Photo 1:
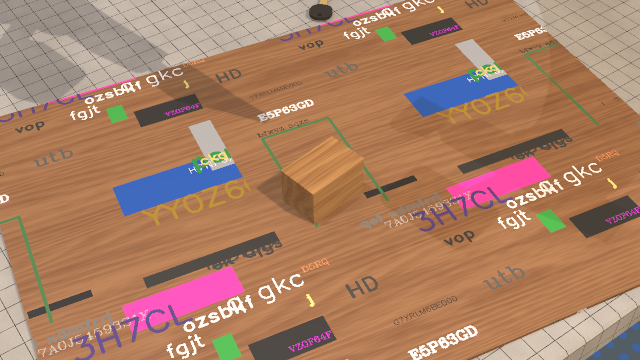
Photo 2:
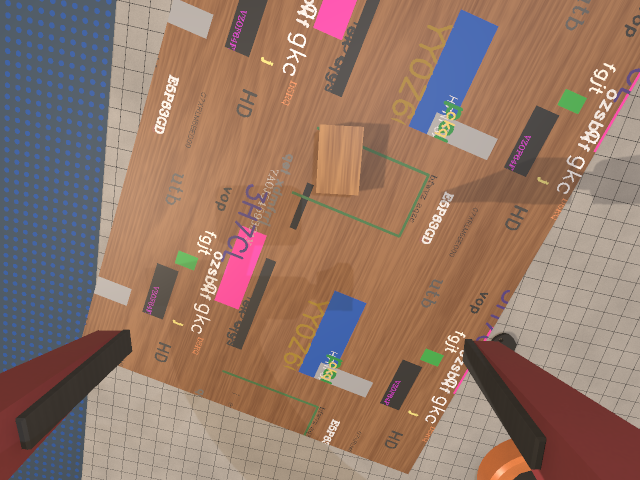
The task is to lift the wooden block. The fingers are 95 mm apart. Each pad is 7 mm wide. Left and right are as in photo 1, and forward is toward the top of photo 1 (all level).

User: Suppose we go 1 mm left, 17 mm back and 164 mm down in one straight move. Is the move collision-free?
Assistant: Yes.
